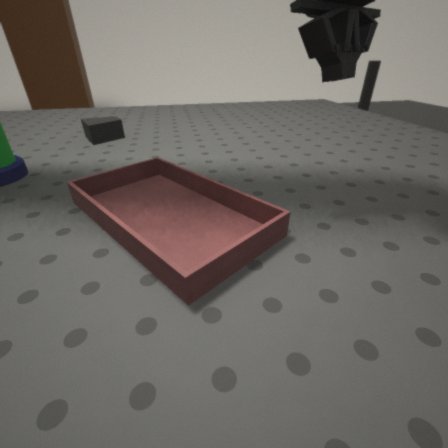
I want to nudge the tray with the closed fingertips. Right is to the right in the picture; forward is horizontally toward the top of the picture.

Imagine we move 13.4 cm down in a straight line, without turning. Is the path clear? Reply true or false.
false
